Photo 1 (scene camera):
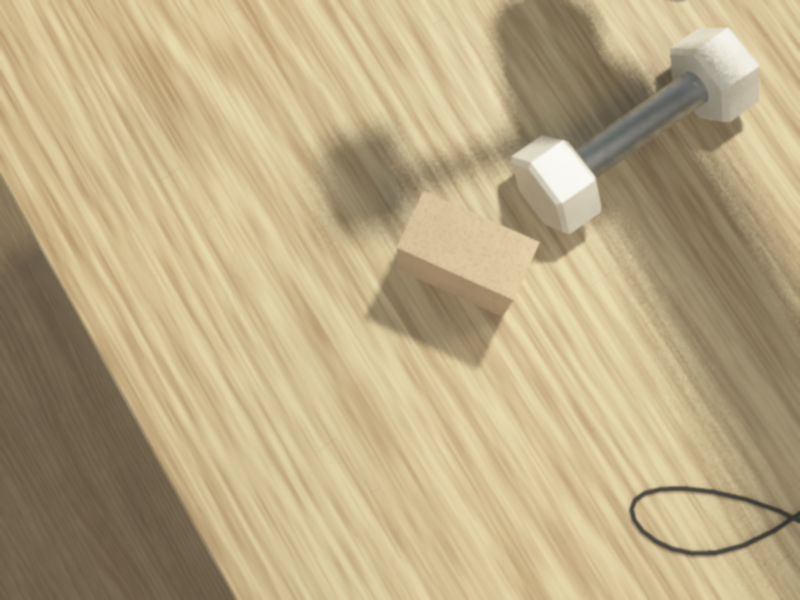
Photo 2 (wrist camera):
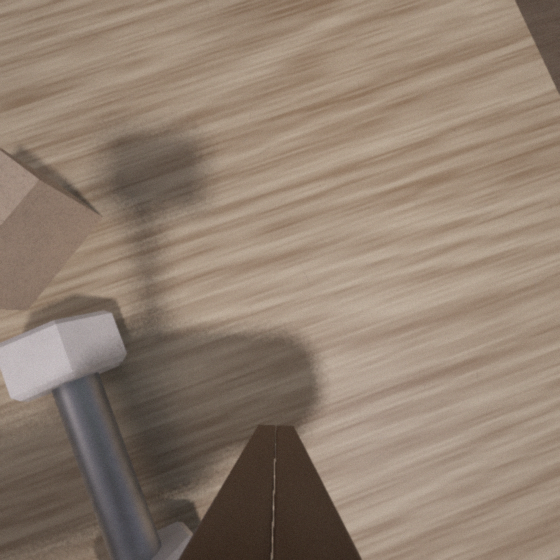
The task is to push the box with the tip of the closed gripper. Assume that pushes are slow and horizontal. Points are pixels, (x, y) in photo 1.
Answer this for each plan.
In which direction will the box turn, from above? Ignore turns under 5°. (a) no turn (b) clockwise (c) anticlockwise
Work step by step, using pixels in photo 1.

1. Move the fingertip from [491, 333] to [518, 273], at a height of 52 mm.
Center of mass: [464, 256]
Looking along the push, its line passes 35 mm right of the center of mass.
Pushing on the right turns it counterclockwise.
Answer: c
